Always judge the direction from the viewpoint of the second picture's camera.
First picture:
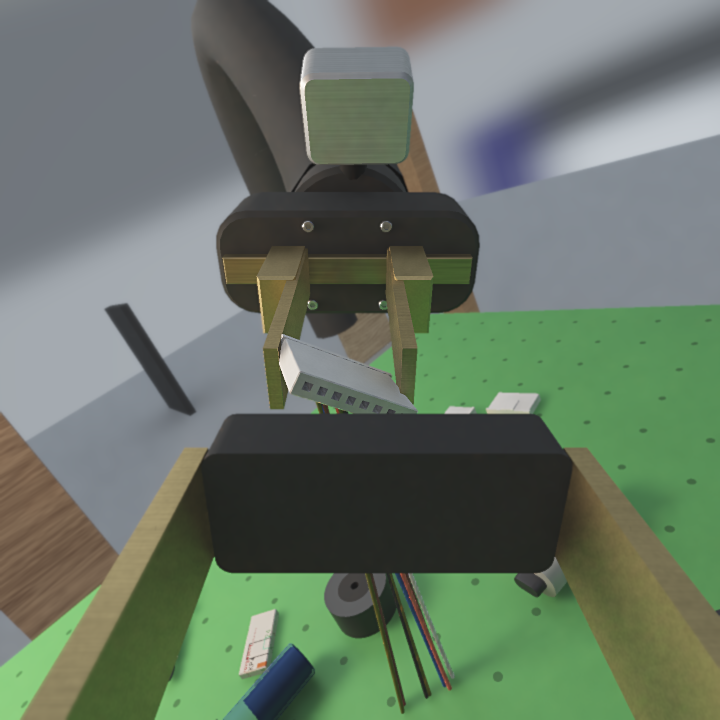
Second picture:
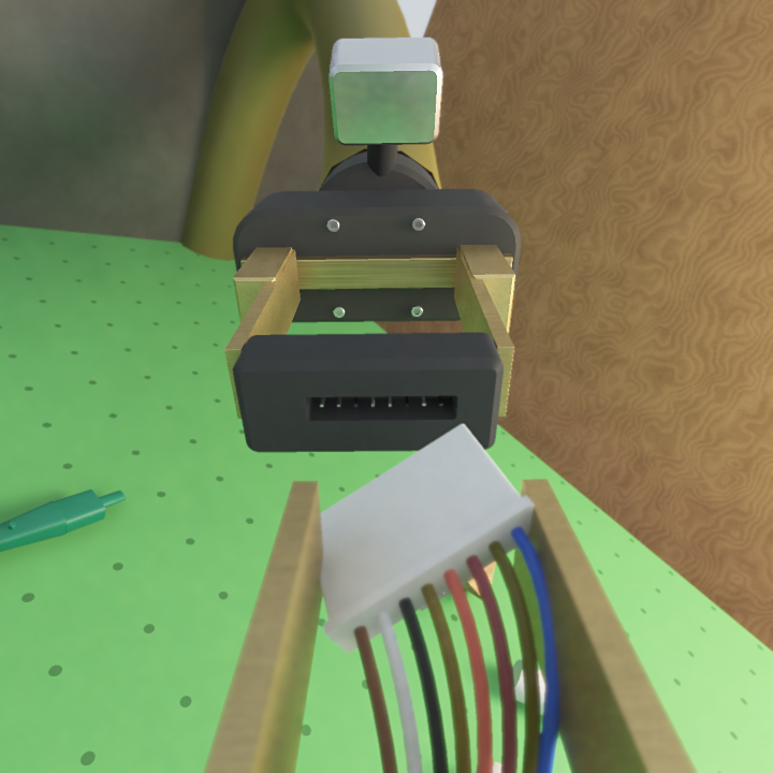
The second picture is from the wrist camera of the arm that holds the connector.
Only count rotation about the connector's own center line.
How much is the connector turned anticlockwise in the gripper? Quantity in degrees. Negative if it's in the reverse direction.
27
